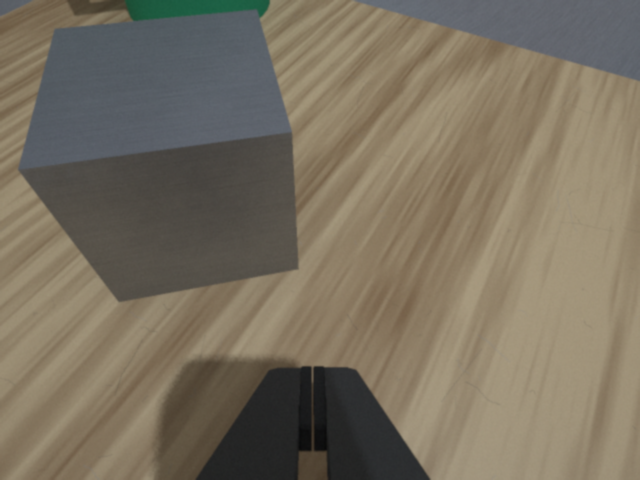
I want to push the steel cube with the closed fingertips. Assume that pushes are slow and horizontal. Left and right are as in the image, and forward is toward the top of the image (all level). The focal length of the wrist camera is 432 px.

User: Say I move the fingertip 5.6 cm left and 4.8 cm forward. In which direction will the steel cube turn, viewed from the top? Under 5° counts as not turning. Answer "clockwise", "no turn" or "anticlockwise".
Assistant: clockwise

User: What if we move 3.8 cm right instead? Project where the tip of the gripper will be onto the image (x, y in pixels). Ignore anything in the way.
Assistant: (496, 377)

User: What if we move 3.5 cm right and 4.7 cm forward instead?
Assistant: (442, 203)

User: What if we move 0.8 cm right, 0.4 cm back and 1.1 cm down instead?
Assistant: (349, 410)
